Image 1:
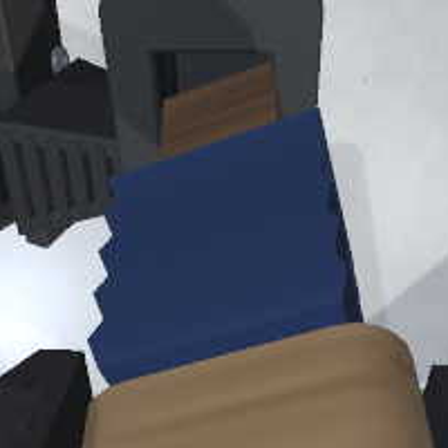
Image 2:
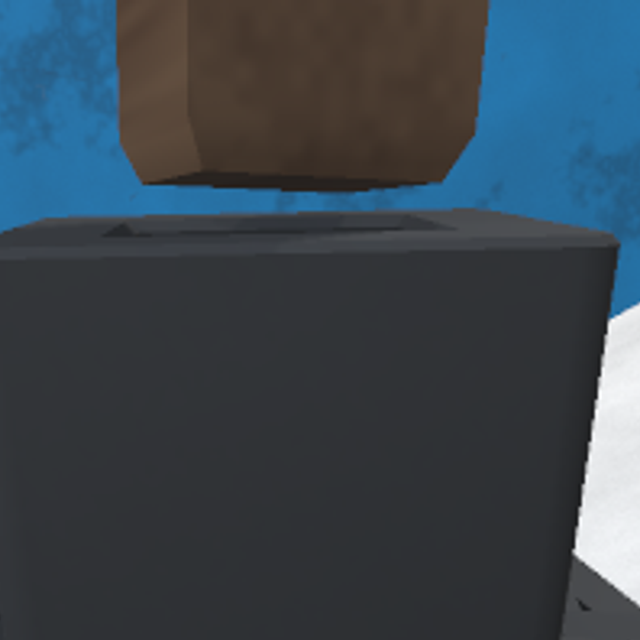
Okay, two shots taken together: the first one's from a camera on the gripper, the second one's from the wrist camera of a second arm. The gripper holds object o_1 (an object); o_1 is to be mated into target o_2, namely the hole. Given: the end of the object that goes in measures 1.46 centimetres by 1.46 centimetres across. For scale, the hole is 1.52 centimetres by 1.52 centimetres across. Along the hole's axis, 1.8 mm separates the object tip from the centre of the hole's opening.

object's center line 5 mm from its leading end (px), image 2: [286, 71]
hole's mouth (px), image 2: [272, 224]
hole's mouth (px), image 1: [214, 116]
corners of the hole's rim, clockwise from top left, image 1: [153, 54], [270, 55], [268, 172], [165, 170]
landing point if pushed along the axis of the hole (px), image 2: [282, 221]
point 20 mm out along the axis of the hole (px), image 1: [204, 193]
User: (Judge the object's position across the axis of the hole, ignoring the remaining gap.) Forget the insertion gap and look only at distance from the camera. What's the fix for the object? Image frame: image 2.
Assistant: Move it toward the camera.
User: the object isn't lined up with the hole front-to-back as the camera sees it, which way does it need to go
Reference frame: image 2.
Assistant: forward, toward the camera
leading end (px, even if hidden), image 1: [233, 127]
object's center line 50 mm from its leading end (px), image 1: [245, 389]
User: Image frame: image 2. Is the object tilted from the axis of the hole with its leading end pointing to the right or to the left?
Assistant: left
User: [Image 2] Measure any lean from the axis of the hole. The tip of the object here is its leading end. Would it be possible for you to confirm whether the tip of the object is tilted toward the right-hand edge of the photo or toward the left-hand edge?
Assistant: It is tilted toward the left-hand edge.
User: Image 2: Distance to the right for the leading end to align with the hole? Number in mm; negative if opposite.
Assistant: -0.5
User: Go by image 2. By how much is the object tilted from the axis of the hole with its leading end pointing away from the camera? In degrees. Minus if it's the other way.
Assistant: -4
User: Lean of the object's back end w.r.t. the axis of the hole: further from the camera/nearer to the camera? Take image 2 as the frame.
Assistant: further
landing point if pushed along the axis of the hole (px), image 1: [234, 121]
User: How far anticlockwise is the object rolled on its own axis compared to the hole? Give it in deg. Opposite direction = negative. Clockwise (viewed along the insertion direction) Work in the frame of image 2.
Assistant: 17
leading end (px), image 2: [282, 183]
